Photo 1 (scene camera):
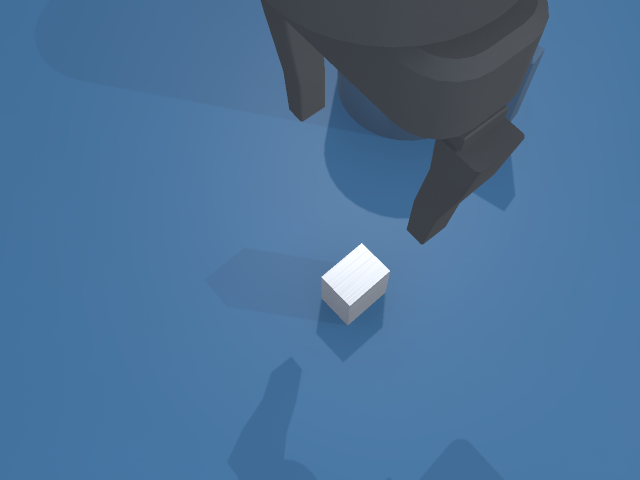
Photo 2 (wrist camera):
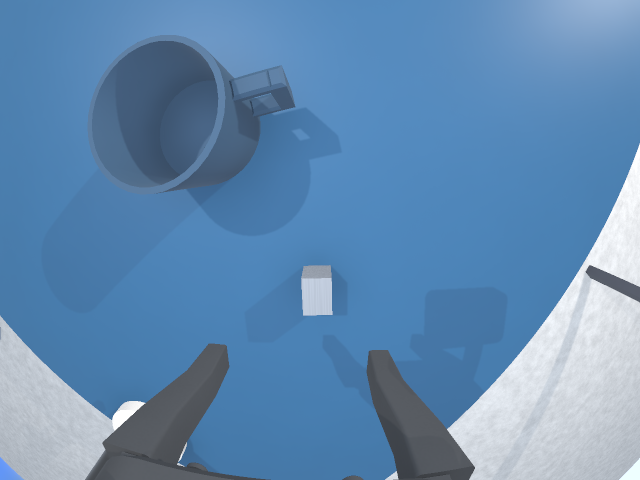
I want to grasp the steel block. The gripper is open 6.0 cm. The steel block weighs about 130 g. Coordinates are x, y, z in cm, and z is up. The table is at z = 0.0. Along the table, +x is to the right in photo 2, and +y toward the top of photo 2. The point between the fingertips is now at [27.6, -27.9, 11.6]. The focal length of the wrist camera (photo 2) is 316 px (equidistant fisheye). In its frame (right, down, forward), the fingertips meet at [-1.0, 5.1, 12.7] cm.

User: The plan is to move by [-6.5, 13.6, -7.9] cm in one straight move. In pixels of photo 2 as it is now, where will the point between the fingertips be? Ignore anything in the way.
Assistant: [203, 85]

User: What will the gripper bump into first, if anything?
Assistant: The mug
